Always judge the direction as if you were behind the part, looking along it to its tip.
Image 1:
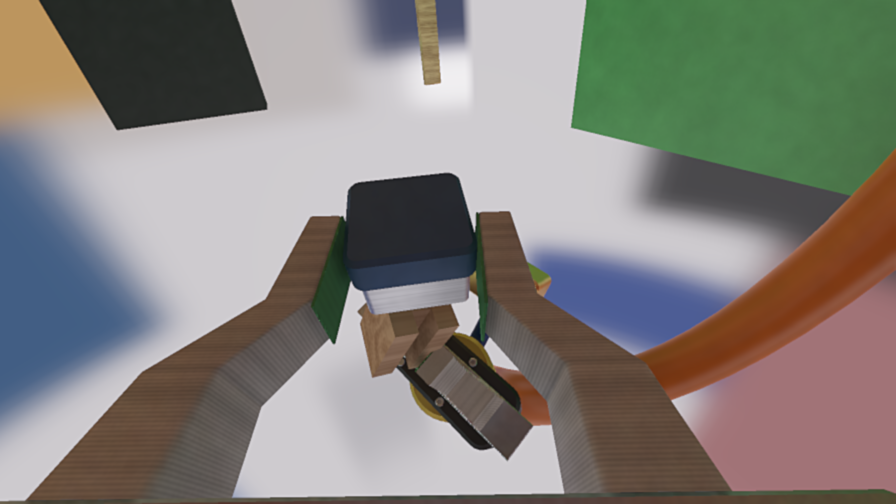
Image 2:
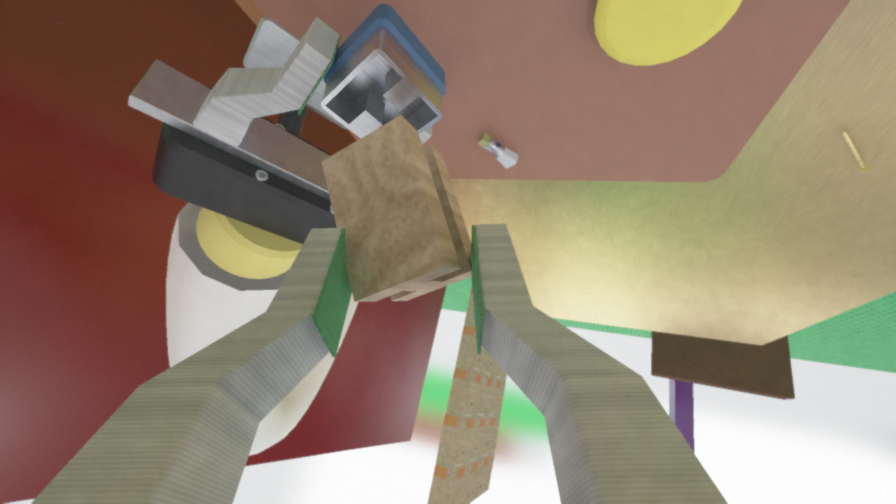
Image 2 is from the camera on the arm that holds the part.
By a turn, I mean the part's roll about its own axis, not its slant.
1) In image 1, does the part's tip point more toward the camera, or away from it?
Toward

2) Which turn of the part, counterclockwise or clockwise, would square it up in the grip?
Clockwise
